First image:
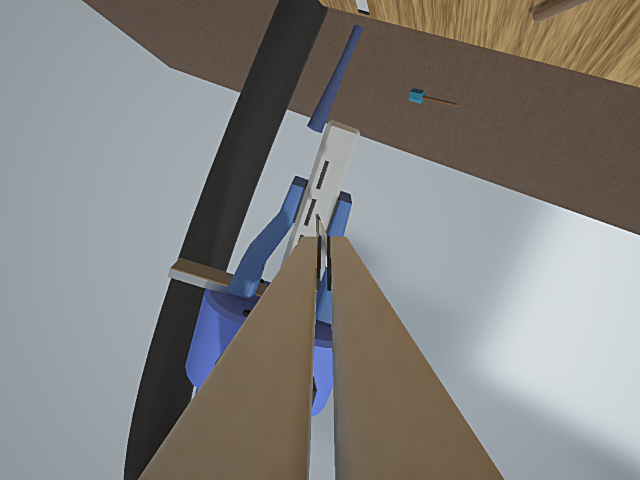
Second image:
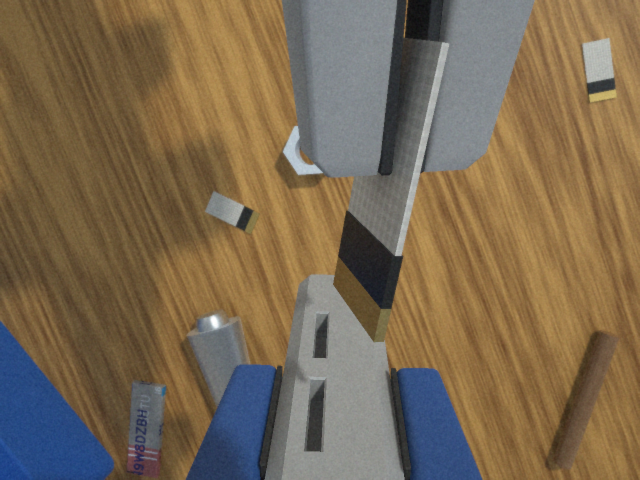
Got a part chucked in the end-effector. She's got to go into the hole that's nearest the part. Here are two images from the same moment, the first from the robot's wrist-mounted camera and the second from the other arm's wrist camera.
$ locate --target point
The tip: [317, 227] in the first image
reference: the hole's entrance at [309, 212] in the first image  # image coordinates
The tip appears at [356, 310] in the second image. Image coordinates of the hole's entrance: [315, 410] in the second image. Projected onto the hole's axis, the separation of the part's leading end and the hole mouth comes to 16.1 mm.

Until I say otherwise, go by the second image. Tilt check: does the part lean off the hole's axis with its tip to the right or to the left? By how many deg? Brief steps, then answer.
Tip at [356, 310]
20 mm back along its center line: [390, 140]
If it were straight, that would be at [361, 138]
The difference has a component of 28.8 px to the right
At about 9.77 px/mm, that's 28.8 / 9.77 = 2.9 mm
Its tail end leans asin(2.9 / 20) = 8° that way, so its tip points to the left
Answer: Left, 8°
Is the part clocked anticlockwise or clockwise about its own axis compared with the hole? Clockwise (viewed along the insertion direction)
Anticlockwise
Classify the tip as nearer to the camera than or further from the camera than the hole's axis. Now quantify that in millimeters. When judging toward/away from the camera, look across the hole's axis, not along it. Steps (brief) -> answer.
The second image: tip at [356, 310], hole at [315, 410]
The first image: tip at [317, 227], hole at [309, 212]
Let g be the gap along the axis, d the offset away from the second image's camera, and s the offset to the right in the second image
s ≈ 4.9 mm
In the second image it looks 11.0 mm out along the axis: 0.77 g + 0.64 d - 0.03 s = 11.0
In the first image it looks 6.2 mm out along the axis: 0.23 g - 0.96 d + 0.13 s = 6.2
Solving: g = 16.1 mm, d = -1.9 mm
Answer: Nearer, 1.9 mm
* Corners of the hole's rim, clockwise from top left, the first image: [312, 198], [316, 199], [307, 225], [303, 224]
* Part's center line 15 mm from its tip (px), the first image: [321, 238]
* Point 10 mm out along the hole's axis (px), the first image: [309, 217]
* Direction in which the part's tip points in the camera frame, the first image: [-0.12, -0.33, 0.93]
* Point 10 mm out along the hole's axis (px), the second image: [315, 345]
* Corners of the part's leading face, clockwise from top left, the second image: [332, 284], [341, 284], [383, 341], [373, 342]
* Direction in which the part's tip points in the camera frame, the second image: [-0.16, 0.92, 0.36]
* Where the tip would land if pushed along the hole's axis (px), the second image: [352, 421]
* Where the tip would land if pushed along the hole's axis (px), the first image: [318, 219]
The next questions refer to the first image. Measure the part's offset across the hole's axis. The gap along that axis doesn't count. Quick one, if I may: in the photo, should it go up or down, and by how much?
Up, 3.4 mm
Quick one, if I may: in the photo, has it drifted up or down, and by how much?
Down, 3.4 mm
